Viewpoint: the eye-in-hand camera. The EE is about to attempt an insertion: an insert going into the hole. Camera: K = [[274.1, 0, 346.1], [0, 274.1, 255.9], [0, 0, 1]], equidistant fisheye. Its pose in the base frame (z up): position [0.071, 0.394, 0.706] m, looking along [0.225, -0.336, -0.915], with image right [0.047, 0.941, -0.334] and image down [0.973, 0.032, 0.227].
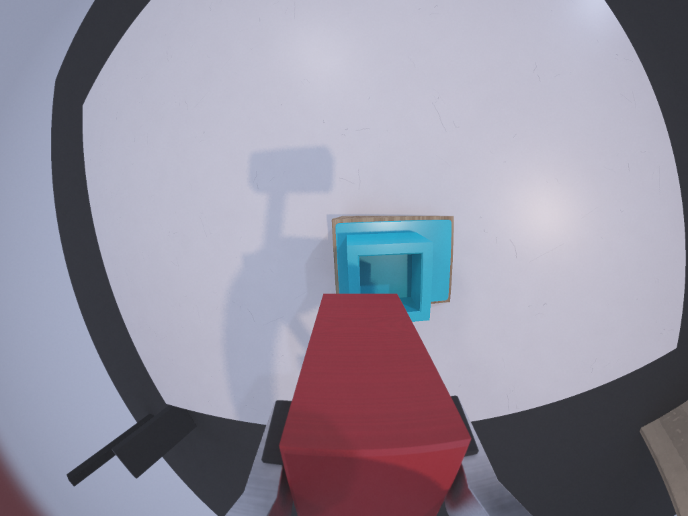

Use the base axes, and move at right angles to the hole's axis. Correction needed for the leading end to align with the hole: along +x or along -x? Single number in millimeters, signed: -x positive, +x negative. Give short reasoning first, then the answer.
Move right ≈ 24.4 mm, along [-0.22, 0.92, -0.33]
Move to the far side ≈ -7.0 mm, along [0.97, 0.21, -0.07]
x: 24.4 × -0.22 + -7.0 × 0.97 = -12.2 mm
Answer: 12.2

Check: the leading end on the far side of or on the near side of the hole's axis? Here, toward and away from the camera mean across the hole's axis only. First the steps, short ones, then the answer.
Leading end at (359, 326), hole at (391, 285)
Gap along the axis ≈ 30.7 mm
Pushed straight in, it lands at (357, 304)
Its miss has a component of 9.9 px to the far side
Scale that way ≈ 1.42 px/mm
Offset = 9.9 / 1.42 = 7.0 mm
Answer: far side

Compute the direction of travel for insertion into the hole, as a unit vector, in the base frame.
[0.00, -0.33, -0.94]

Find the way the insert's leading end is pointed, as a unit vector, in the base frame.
[0.05, -0.33, -0.94]

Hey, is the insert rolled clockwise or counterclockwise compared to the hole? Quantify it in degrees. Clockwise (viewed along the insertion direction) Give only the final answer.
clockwise, 3°

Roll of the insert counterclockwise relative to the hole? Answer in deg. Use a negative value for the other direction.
-3

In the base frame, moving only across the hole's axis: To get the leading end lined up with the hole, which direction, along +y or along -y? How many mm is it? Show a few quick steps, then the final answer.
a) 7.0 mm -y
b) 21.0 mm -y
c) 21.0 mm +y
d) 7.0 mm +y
Move right ≈ 24.4 mm, along [-0.22, 0.92, -0.33]
Move to the far side ≈ -7.0 mm, along [0.97, 0.21, -0.07]
y: 24.4 × 0.92 + -7.0 × 0.21 = 21.0 mm
Answer: c
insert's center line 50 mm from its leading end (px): (364, 379)
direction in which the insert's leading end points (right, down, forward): [0.01, -0.18, 0.98]
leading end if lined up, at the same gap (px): (399, 304)
